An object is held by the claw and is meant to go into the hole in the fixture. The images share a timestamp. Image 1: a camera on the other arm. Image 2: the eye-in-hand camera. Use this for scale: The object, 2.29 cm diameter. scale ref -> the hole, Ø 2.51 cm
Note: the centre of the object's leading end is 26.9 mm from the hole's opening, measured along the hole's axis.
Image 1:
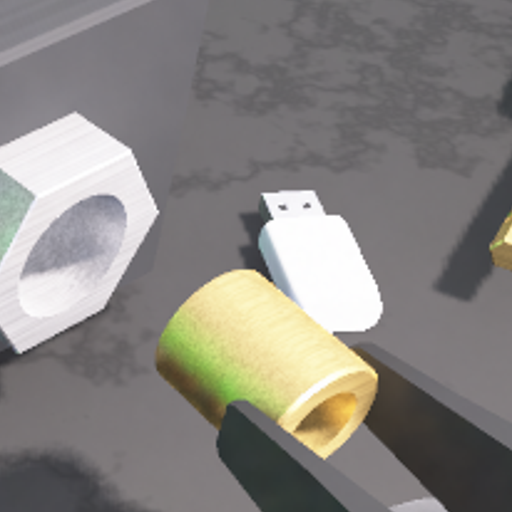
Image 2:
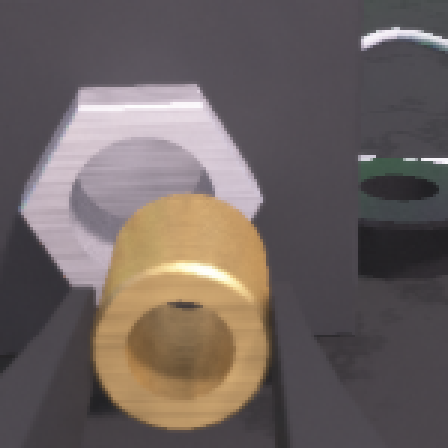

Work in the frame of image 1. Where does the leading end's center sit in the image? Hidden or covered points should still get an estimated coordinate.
[210, 326]
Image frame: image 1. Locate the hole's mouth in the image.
[73, 257]
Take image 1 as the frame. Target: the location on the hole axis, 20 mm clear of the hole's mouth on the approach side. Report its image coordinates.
[154, 319]
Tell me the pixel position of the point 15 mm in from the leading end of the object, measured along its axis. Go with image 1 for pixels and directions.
[272, 381]
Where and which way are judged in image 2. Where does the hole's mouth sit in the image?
[143, 207]
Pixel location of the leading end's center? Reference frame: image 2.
[189, 266]
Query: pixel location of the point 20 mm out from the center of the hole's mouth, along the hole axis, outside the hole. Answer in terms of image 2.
[145, 251]
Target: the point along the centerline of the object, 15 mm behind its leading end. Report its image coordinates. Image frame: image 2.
[184, 311]
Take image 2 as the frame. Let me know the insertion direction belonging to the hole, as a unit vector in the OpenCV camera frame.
[-0.15, -0.23, 0.96]
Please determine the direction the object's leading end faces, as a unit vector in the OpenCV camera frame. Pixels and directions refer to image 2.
[-0.04, -0.24, 0.97]
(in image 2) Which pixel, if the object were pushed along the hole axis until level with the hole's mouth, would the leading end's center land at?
[179, 205]
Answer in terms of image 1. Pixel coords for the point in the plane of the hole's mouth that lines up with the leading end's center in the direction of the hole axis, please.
[99, 243]
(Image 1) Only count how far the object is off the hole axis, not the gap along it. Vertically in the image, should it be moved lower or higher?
Lower
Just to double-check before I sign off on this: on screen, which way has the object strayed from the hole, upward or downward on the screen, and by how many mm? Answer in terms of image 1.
Upward, 4.6 mm
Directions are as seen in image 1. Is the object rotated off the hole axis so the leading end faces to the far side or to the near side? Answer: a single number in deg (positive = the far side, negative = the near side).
4
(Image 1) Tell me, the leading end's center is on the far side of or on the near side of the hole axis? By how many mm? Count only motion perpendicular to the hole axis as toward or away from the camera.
4.1 mm to the far side
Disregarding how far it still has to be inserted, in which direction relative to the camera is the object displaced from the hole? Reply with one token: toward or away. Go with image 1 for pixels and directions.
away
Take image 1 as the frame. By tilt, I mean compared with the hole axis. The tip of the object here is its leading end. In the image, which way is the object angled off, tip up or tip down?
Tip up
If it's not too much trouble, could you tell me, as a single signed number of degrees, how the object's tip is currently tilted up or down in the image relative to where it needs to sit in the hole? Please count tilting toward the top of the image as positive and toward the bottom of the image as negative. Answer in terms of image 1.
+5°
